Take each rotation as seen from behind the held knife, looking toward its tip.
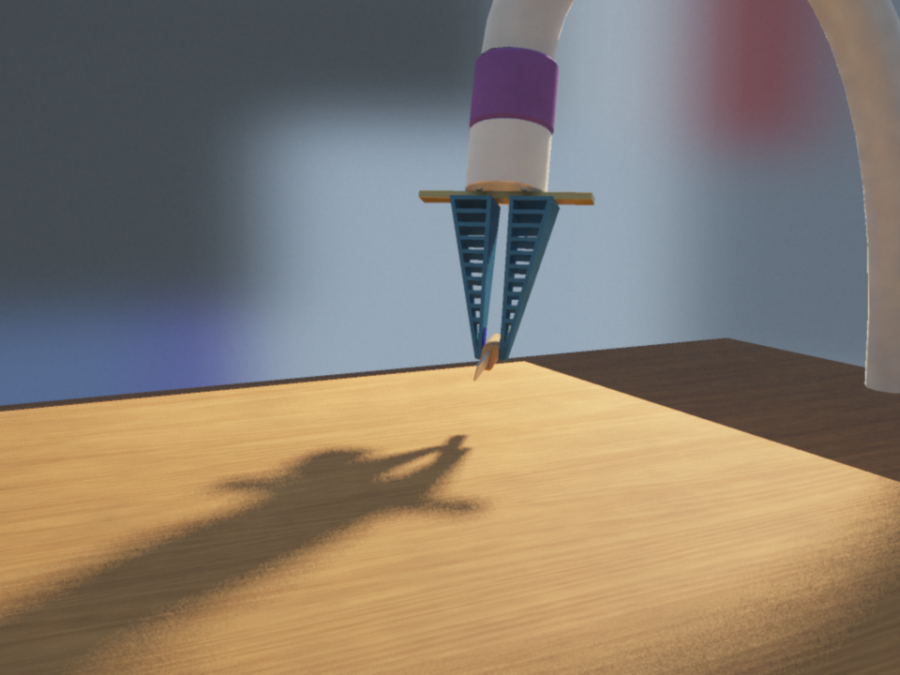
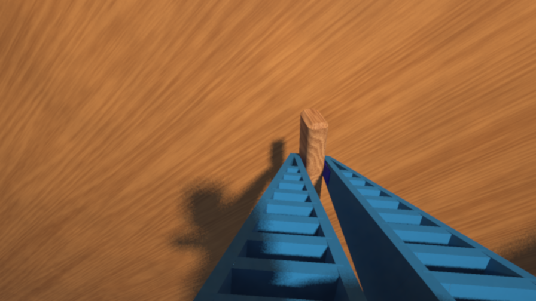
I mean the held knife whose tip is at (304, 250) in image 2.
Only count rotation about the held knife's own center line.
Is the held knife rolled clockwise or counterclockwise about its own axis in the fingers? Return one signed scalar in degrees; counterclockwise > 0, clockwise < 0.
12

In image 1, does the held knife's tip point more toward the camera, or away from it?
toward

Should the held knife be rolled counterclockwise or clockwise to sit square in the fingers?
clockwise
